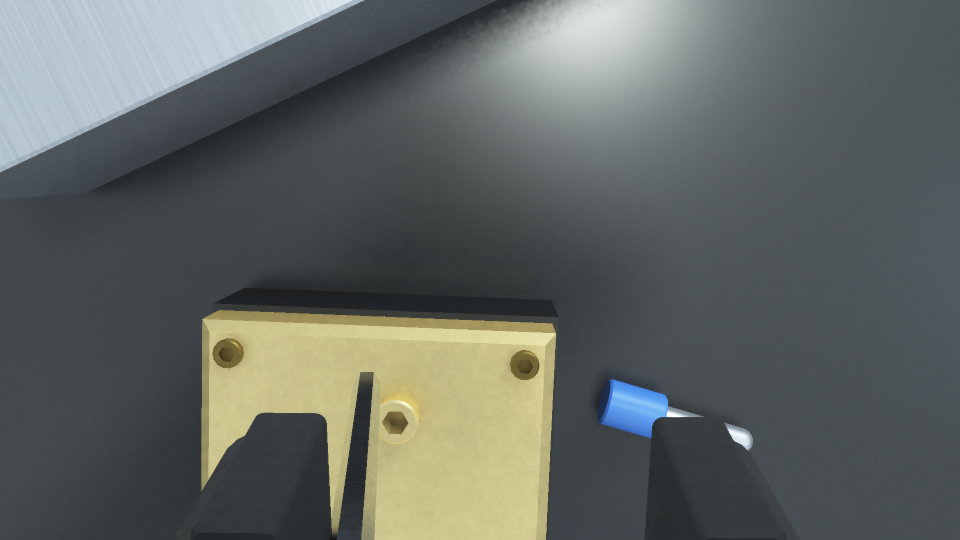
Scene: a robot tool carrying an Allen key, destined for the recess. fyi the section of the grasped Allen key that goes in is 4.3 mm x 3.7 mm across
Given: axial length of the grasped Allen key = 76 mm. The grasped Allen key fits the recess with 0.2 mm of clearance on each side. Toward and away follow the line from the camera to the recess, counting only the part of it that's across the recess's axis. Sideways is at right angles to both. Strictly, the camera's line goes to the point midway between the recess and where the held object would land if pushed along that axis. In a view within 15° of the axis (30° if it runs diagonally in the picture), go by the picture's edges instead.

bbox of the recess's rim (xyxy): [382, 411, 407, 434]
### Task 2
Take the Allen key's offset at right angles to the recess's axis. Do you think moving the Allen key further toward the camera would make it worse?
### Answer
Yes
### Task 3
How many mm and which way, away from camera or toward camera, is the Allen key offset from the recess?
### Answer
7.7 mm toward the camera.
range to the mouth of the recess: 15.8 cm
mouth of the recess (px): [395, 422]
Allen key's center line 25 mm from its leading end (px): [362, 428]
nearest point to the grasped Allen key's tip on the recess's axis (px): [387, 443]
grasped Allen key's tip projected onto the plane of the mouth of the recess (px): [376, 366]
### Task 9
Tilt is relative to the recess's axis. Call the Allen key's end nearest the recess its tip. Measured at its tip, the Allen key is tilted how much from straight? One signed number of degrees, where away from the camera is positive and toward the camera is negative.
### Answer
+2.9°
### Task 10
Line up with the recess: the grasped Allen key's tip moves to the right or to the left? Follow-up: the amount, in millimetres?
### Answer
7.0 mm right
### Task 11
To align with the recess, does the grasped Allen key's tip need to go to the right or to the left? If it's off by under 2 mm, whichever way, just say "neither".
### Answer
right
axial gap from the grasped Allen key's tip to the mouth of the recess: 11.4 mm
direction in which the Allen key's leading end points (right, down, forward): [-0.11, -0.10, 0.99]
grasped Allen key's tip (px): [367, 382]
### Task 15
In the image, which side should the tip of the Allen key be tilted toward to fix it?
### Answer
Right
